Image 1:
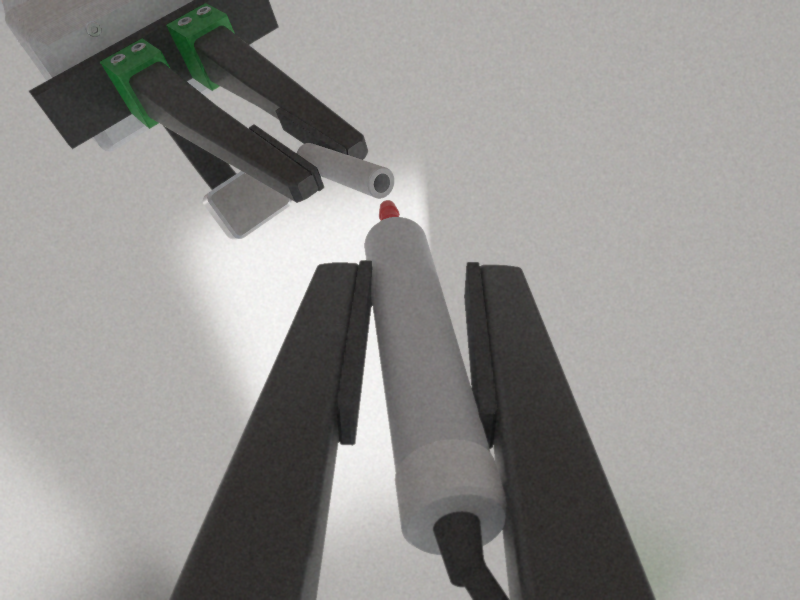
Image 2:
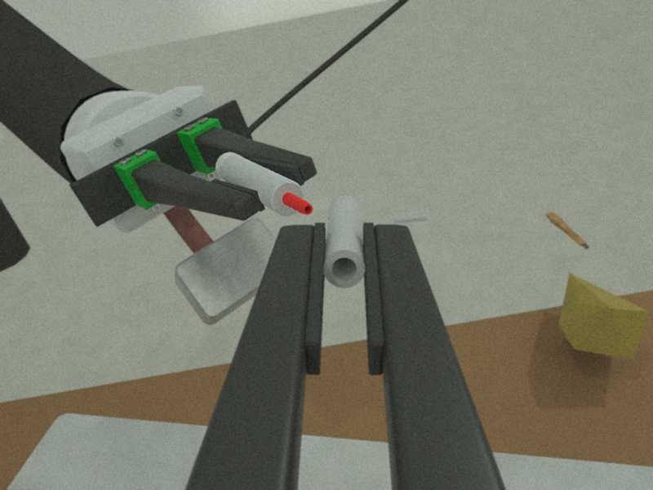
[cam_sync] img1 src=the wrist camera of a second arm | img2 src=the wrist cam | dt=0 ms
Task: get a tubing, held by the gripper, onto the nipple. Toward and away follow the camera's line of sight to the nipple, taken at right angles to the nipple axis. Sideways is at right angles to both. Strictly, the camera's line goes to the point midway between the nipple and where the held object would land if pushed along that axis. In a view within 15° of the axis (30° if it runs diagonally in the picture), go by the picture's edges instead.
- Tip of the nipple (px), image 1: [387, 207]
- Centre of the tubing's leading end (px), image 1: [381, 183]
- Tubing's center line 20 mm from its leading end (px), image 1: [340, 168]
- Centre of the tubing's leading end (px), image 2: [344, 209]
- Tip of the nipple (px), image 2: [307, 209]
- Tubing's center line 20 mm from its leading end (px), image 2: [344, 235]
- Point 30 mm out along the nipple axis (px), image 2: [360, 238]
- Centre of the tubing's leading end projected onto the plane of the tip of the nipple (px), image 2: [303, 190]
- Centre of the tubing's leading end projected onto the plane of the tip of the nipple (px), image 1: [392, 233]

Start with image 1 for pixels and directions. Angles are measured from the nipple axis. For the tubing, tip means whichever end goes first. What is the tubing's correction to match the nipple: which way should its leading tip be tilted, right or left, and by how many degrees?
Left, 29 degrees

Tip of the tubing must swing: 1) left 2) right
1

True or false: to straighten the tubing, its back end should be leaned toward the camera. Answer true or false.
true

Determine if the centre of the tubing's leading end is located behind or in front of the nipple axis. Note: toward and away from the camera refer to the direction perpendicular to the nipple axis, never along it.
Behind

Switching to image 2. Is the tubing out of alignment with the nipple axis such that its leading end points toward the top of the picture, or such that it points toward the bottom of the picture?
Up
